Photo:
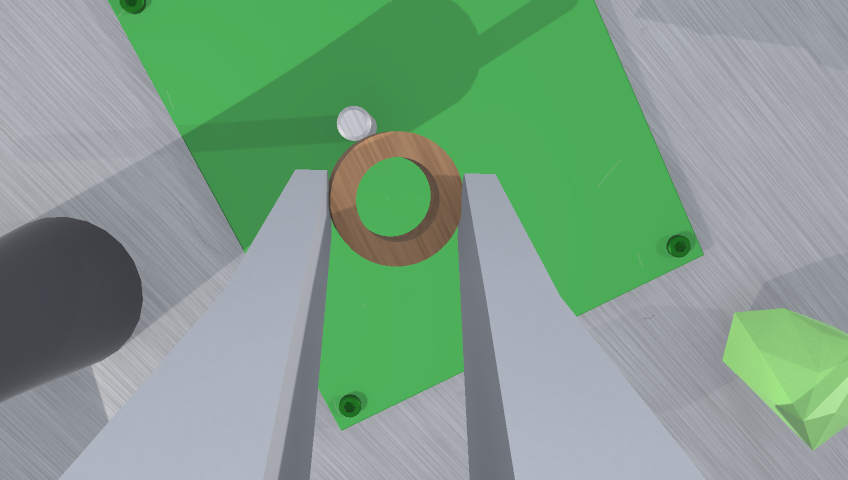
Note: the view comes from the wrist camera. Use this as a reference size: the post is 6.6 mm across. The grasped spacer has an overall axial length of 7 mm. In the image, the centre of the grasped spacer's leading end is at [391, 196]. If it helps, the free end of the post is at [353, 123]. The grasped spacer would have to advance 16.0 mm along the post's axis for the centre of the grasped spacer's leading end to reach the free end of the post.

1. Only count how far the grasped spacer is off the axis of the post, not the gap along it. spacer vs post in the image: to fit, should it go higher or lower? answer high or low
high

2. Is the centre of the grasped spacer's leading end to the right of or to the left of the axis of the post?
right

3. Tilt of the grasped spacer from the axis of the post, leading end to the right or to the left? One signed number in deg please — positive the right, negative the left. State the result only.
-10

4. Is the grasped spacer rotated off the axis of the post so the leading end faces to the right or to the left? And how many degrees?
left, 10°
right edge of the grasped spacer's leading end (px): [453, 195]
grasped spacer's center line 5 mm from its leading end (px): [396, 199]
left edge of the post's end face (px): [340, 123]
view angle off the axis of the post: 4°
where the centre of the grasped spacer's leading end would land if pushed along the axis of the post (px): [392, 189]
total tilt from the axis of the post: 10°
